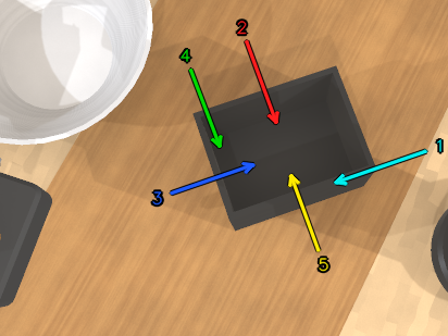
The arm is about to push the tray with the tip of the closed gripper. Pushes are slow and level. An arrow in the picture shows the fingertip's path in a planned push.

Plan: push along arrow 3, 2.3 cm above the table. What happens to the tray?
It slides along with almost no turn.
